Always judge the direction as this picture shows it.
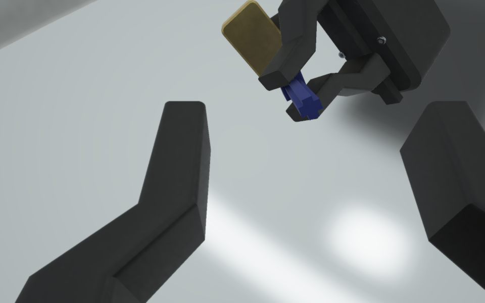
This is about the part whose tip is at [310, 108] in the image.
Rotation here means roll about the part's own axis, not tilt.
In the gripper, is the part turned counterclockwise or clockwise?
clockwise
